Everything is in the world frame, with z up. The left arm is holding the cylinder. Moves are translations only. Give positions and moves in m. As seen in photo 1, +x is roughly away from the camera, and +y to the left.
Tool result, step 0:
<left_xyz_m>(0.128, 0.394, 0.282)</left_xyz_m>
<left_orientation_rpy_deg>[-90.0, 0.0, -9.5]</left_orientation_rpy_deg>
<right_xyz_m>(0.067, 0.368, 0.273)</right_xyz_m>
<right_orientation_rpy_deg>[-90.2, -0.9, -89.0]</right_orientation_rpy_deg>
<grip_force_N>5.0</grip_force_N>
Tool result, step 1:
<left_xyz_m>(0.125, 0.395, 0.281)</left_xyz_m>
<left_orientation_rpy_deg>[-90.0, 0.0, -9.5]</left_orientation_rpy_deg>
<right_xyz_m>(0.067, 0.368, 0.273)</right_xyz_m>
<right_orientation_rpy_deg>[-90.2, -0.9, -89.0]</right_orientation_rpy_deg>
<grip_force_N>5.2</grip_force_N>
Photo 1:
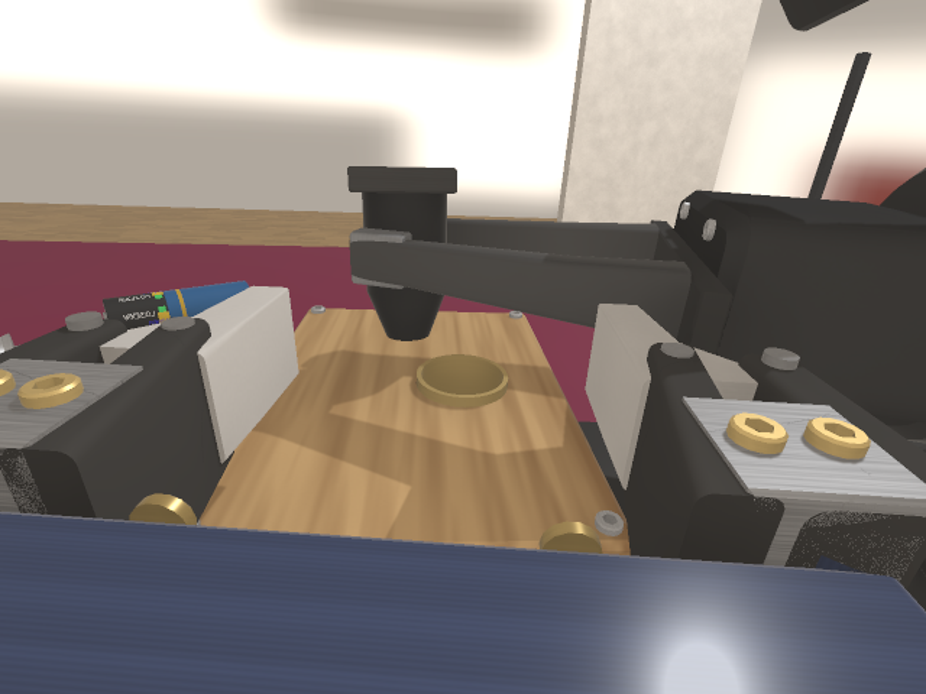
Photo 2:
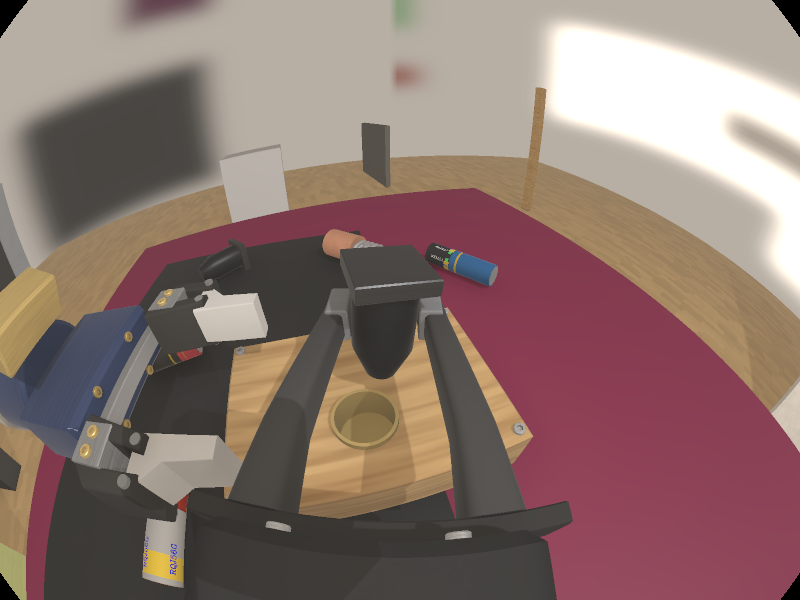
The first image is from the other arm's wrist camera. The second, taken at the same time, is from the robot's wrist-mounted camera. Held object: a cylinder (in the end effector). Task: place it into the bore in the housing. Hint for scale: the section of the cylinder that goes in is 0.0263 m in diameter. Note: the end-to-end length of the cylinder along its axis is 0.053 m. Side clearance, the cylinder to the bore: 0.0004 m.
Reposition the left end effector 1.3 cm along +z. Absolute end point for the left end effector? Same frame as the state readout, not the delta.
(0.125, 0.395, 0.294)
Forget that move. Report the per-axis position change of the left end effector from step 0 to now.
(-0.003, 0.001, -0.001)
